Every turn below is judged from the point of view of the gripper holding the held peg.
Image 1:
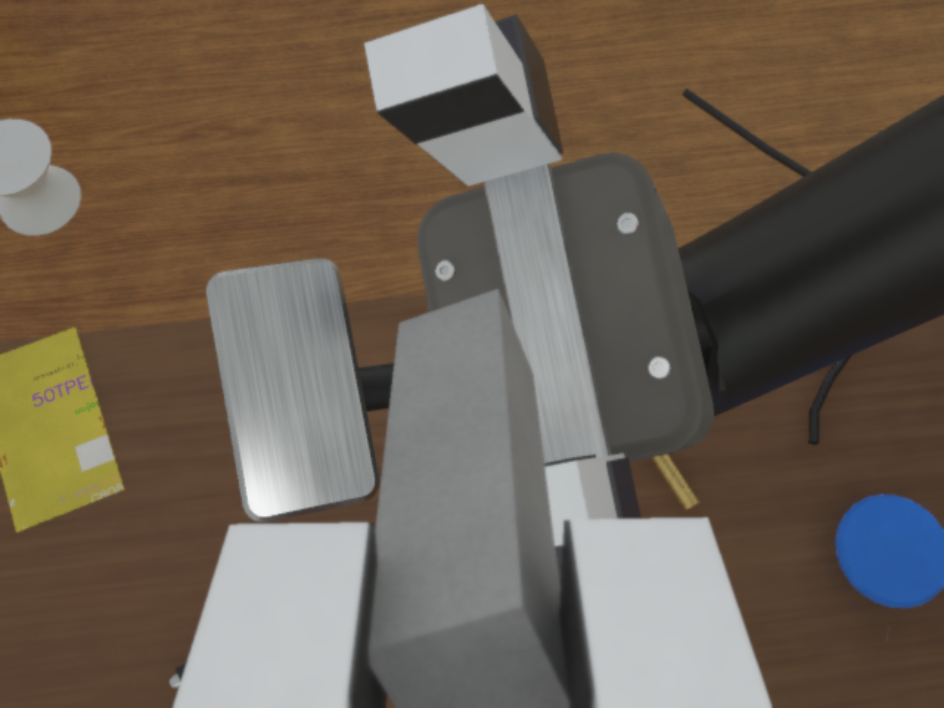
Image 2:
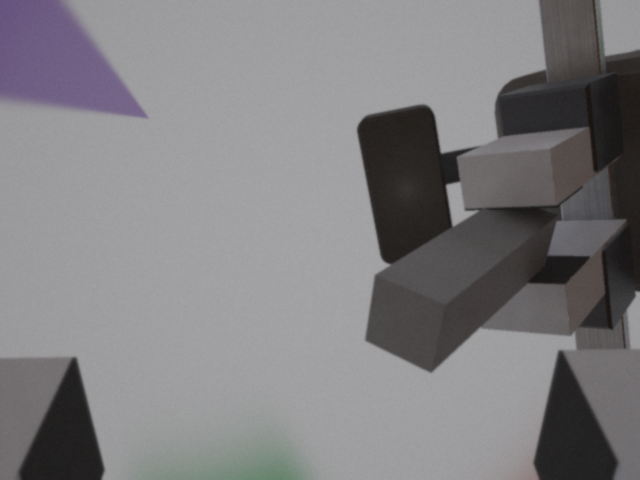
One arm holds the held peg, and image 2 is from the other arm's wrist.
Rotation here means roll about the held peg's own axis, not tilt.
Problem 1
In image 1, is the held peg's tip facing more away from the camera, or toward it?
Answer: Away
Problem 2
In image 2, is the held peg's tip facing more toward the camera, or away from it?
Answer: Toward
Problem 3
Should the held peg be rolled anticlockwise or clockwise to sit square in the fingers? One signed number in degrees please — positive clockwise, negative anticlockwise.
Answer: 20
